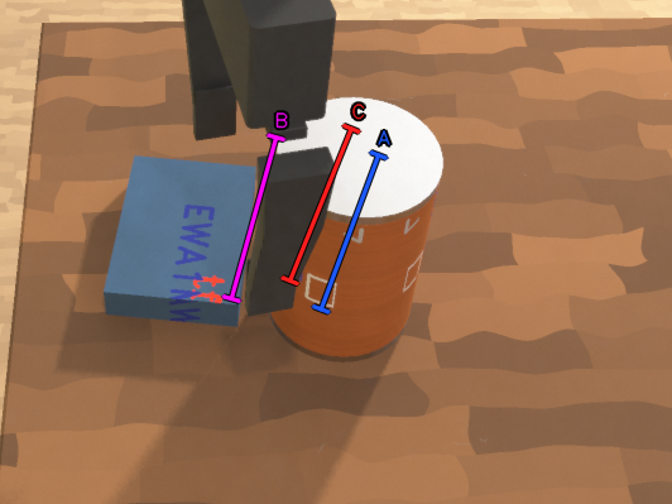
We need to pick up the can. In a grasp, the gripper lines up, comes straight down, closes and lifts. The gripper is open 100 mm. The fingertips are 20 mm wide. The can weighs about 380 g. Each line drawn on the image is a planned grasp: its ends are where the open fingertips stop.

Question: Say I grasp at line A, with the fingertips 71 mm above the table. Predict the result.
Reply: It's held firmly, and lifts cleanly.
